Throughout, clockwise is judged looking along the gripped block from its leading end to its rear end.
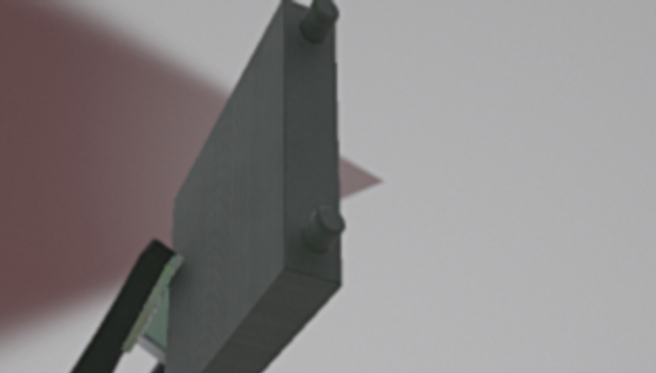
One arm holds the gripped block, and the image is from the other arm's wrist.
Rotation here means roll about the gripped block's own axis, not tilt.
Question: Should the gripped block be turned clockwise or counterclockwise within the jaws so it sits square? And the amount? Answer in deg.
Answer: 29 degrees clockwise
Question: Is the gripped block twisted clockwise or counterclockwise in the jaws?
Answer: Counterclockwise
